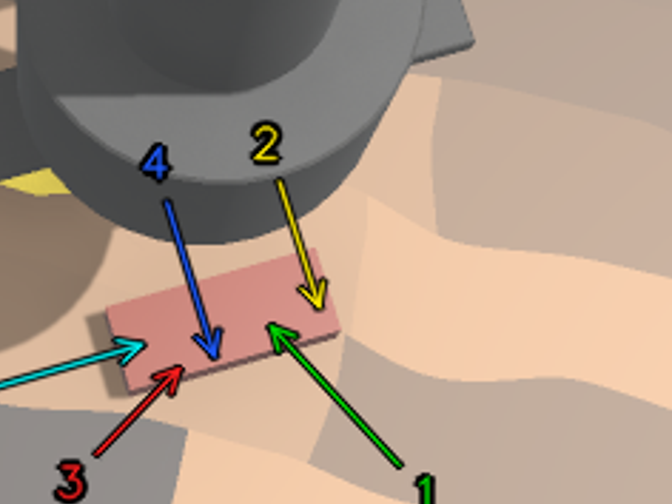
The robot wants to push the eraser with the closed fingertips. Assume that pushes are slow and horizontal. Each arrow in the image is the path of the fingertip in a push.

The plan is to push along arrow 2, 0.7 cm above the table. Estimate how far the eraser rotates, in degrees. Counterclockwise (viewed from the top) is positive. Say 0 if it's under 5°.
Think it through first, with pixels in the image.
The push goes from (279, 181) to (319, 306).
In the image, it goes mostly down.
The center of mass is at (221, 322).
The push's line passes right of the center of mass.
Pushing down, right of the center of mass, turns it clockwise.
Answer: -27
